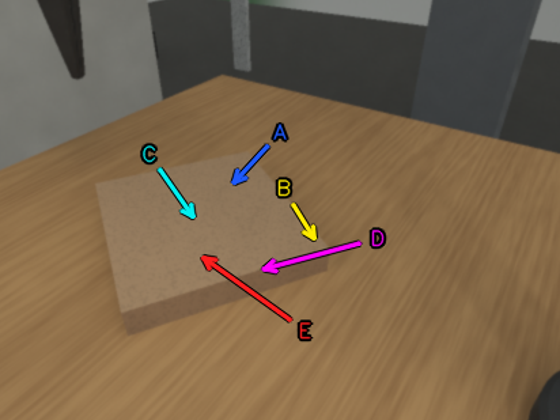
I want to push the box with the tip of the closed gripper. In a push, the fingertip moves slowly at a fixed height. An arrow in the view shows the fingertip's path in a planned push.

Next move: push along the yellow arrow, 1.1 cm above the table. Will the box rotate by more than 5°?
No
